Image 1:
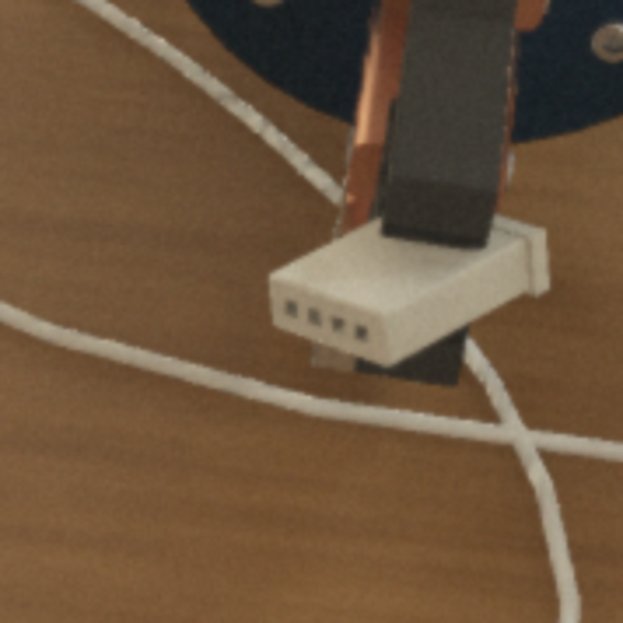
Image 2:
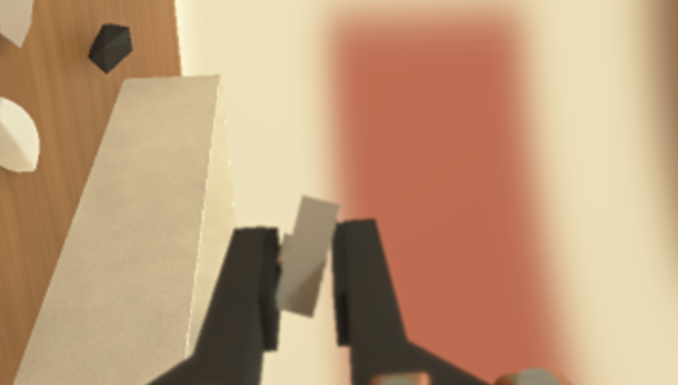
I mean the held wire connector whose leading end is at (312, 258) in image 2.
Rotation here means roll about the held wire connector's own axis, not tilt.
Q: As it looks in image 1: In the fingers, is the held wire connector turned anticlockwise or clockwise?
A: anticlockwise
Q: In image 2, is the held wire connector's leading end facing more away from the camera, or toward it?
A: away
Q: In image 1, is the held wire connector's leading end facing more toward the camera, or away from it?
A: toward
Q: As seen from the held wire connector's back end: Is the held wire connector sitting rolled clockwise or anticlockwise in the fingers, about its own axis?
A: clockwise
